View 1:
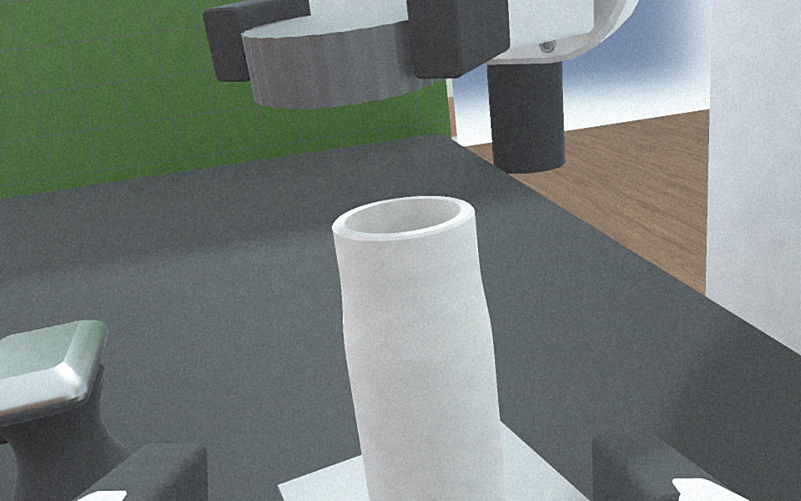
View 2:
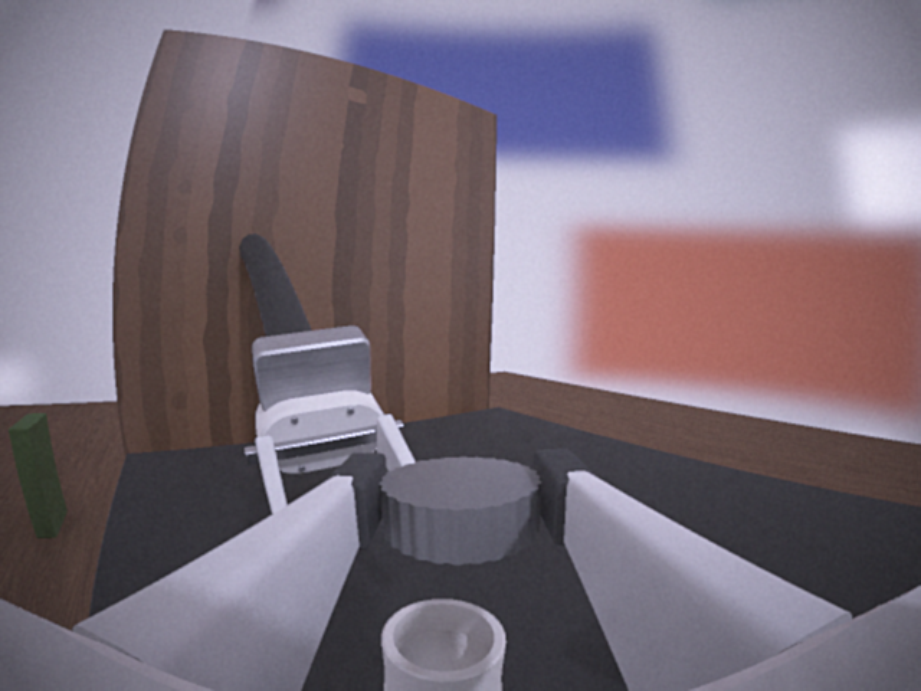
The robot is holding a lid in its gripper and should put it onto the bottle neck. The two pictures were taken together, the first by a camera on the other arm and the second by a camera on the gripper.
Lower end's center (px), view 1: (348, 84)
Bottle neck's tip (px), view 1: (402, 214)
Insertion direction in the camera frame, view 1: [0.12, 0.94, 0.32]
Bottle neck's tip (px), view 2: (443, 635)
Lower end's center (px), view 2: (461, 525)
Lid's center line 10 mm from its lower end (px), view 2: (460, 490)
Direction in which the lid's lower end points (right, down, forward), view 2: [0.02, 1.00, 0.00]
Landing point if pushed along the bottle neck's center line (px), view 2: (457, 613)
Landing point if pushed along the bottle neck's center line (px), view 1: (368, 226)

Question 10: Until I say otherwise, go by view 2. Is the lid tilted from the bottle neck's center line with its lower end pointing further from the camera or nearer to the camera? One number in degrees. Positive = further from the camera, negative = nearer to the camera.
-5

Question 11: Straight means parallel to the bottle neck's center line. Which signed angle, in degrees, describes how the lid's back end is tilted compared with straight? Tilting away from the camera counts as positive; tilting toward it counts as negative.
+5°

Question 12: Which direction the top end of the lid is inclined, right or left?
It is inclined to the left.

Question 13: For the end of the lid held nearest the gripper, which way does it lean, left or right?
left

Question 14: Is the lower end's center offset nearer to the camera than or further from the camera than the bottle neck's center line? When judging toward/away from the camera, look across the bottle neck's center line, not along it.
Further

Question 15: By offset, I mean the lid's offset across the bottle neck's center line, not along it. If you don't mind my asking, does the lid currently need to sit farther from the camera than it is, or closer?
closer

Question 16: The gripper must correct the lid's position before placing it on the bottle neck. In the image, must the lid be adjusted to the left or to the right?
To the left
